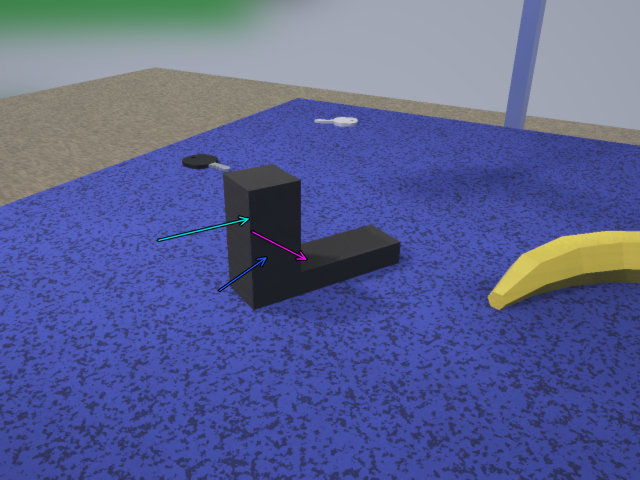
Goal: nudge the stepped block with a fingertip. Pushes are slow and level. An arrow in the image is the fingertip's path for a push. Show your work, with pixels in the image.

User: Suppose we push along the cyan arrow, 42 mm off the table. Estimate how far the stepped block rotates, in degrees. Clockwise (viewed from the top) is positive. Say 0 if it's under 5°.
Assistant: Center of mass: (290, 244)
Path: (158, 240) to (247, 219)
The line of the push goes through the center of mass.
That leaves almost no lever to turn it.
Answer: 0
